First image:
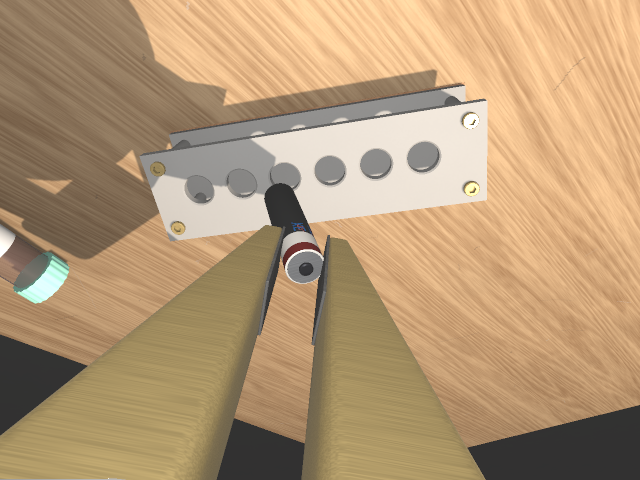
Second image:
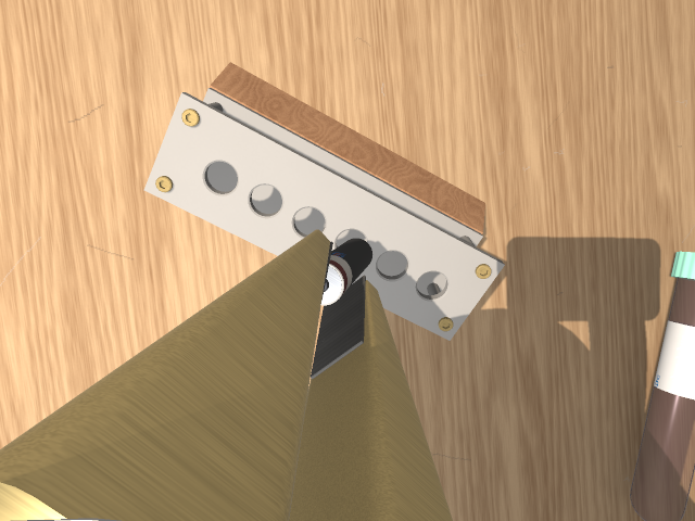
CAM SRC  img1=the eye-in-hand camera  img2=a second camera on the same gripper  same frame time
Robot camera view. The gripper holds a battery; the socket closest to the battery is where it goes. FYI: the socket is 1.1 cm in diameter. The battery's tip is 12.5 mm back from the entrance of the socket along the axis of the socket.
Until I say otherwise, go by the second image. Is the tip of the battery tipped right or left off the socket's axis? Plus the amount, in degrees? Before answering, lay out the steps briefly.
Tip at (356, 254)
30 mm back along its center line: (335, 272)
If it were straight, that would be at (357, 295)
The difference has a component of 21.9 px left
At about 3.81 px/mm, that's 21.9 / 3.81 = 5.7 mm
Its back end leans asin(5.7 / 30) = 11° that way, so its tip points right
Final answer: Right, 11°
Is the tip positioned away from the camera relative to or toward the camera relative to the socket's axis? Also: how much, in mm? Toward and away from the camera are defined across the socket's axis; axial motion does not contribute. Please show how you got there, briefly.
The second image: tip at (356, 254), socket at (351, 245)
The first image: tip at (279, 197), socket at (284, 178)
Let g be the gap along the axis, d the offset away from the second image's camera, and s the offset to the right in the second image
s ≈ 1.7 mm
In the second image it looks 2.9 mm out along the axis: 0.35 g + 0.94 d - 0.01 s = 2.9
In the first image it looks 6.6 mm out along the axis: 0.36 g - 0.48 d + 0.8 s = 6.6
Solving: g = 12.5 mm, d = -1.5 mm
Final answer: Toward, 1.5 mm
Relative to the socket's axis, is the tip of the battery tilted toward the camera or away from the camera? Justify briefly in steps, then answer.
Tip at (356, 254)
30 mm back along its center line: (335, 272)
If it were straight, that would be at (357, 295)
The difference has a component of 21.4 px toward the camera
At about 3.45 px/mm, that's 21.4 / 3.45 = 6.2 mm
Its back end leans asin(6.2 / 30) = 12° that way, so its tip points away from the camera
Final answer: Away
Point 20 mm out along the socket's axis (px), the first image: (277, 199)
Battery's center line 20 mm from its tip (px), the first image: (289, 224)
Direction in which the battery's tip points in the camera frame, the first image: [-0.21, -0.49, 0.85]
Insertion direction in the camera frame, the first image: [0.07, -0.46, 0.88]
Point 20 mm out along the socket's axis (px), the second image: (351, 267)
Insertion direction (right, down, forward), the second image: [0.02, -0.37, 0.93]
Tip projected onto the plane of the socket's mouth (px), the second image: (356, 240)
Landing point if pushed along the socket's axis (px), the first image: (284, 183)
